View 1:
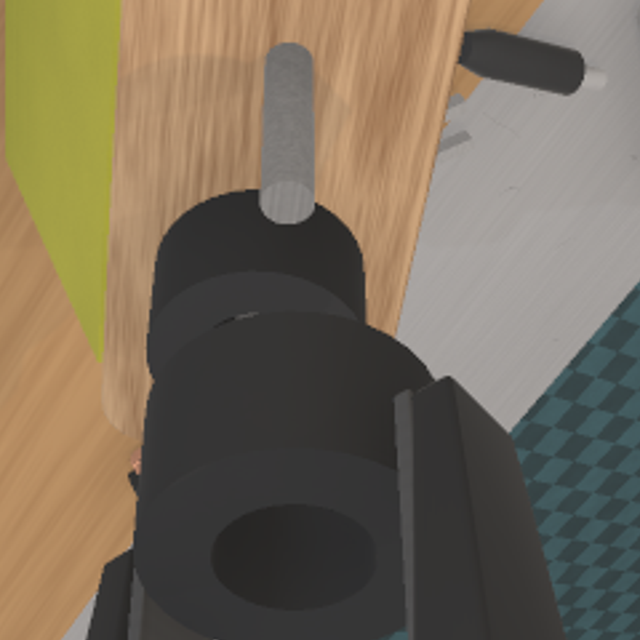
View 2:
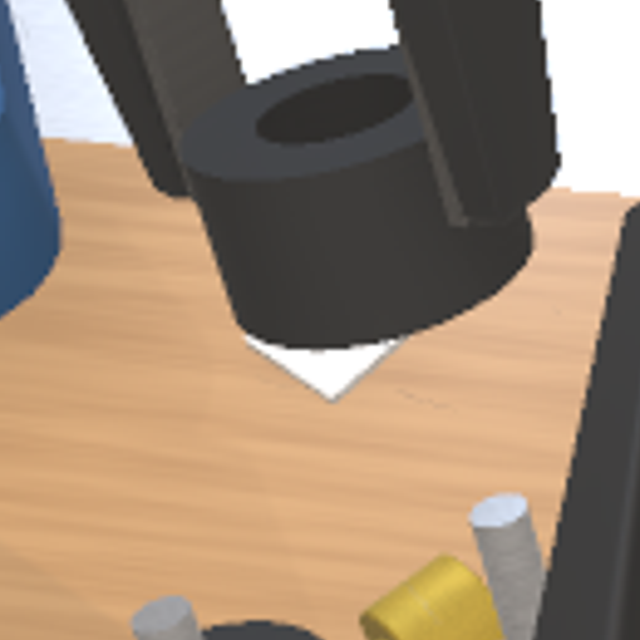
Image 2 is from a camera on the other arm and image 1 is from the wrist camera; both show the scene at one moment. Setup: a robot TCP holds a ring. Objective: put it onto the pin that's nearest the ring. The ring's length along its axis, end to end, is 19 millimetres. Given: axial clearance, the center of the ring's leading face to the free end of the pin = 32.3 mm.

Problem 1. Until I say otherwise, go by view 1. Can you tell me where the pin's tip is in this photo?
(287, 202)
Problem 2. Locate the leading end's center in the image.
(294, 421)
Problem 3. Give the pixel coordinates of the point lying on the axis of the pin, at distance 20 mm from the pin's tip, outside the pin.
(286, 312)
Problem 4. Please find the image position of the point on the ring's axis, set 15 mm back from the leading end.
(294, 528)
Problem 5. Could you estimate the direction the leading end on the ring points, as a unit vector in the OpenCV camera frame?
[0.00, -0.77, 0.64]
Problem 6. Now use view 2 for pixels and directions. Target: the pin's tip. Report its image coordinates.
(498, 510)
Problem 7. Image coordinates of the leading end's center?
(385, 273)
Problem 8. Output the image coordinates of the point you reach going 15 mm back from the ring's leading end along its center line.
(347, 144)
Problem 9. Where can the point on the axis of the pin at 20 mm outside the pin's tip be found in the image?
(454, 356)
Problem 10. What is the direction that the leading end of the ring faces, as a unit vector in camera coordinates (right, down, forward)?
[0.17, 0.88, 0.45]
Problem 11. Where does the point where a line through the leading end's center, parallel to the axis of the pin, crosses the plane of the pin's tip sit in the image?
(460, 529)
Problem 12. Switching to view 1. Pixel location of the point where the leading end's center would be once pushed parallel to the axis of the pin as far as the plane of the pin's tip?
(295, 233)
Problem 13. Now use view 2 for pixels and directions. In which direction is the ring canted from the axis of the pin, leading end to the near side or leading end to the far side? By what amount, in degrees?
0 degrees
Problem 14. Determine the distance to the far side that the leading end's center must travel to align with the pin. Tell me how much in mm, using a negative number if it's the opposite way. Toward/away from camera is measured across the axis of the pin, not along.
1.5
